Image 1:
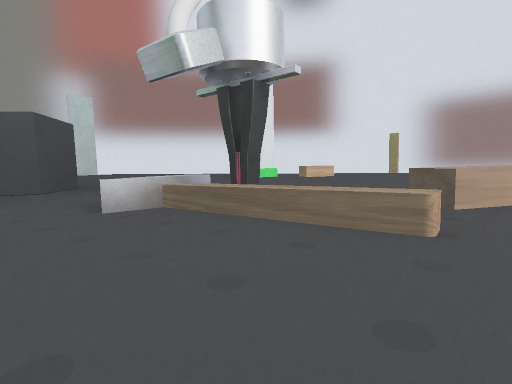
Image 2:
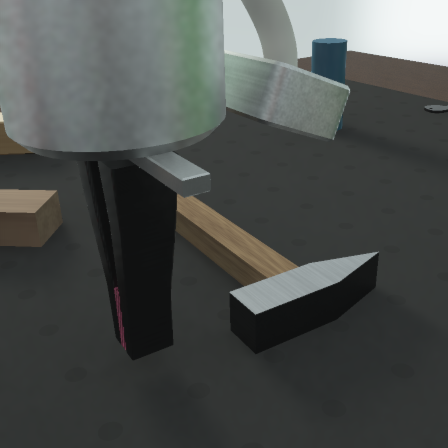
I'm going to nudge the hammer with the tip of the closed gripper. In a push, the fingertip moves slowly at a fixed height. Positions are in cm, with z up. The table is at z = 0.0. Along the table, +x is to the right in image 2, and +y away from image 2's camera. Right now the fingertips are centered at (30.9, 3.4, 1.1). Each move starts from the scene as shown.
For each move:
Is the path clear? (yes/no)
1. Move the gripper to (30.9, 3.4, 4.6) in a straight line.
yes
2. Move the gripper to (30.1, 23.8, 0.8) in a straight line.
no
